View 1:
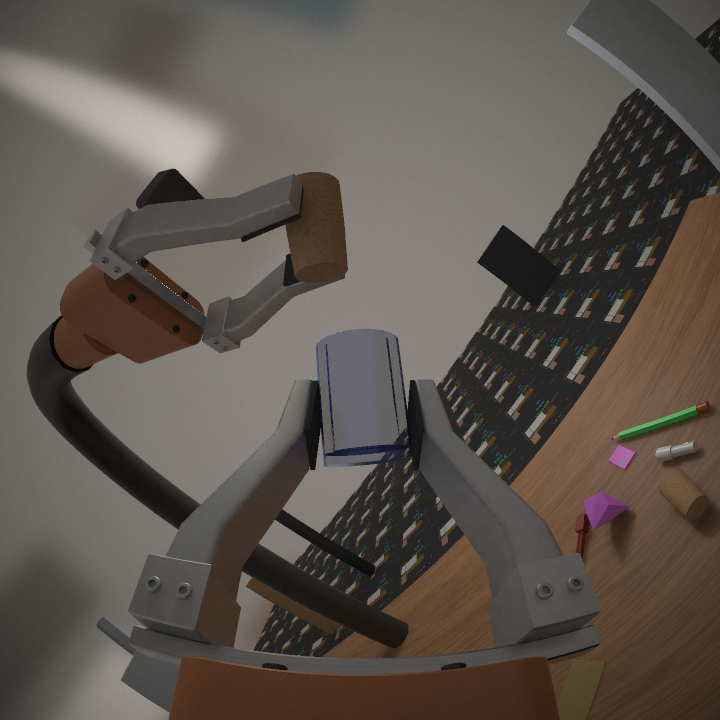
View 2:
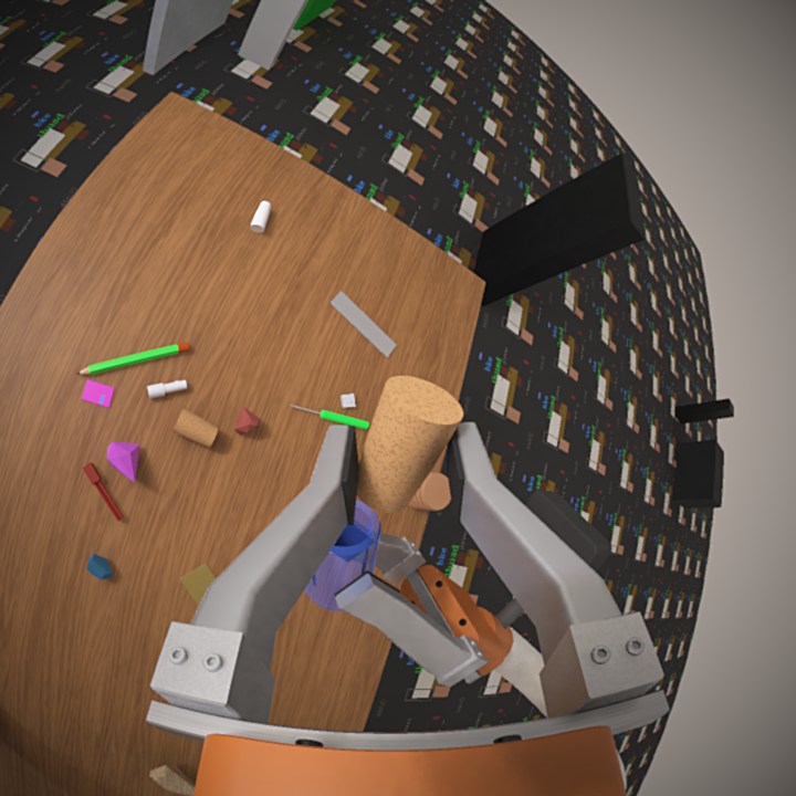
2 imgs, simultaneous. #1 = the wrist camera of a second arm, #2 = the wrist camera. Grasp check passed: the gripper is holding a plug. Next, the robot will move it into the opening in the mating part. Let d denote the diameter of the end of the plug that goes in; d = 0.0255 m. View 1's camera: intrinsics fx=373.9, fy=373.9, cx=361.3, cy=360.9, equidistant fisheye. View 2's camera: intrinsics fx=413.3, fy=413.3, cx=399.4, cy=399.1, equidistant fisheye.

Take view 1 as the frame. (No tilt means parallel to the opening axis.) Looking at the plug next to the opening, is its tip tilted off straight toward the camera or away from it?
Its tip is tilted off away from the camera.
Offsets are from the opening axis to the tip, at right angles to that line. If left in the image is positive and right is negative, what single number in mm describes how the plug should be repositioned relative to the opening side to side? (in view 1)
-12.3 mm
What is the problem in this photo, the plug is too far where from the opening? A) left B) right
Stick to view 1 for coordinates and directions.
A
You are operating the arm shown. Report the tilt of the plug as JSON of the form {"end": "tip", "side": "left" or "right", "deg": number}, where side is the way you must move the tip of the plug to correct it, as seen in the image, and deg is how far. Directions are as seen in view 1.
{"end": "tip", "side": "left", "deg": 3.9}
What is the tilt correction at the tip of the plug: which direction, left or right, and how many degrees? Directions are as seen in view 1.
Left, 3.9°
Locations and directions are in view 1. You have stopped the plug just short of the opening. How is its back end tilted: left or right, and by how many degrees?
Left, 3.9°
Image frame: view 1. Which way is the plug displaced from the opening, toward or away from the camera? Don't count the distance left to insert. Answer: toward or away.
toward
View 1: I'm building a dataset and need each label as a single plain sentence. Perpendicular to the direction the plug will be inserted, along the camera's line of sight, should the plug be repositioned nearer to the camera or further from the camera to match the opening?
It should be repositioned further from the camera.
